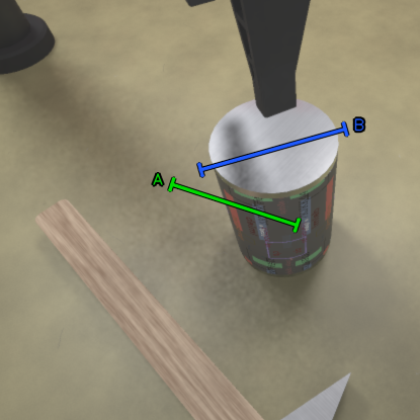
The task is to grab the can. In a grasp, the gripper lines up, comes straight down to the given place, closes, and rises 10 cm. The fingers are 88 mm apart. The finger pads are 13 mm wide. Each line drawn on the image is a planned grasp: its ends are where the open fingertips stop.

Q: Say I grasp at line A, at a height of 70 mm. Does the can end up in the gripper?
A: No.
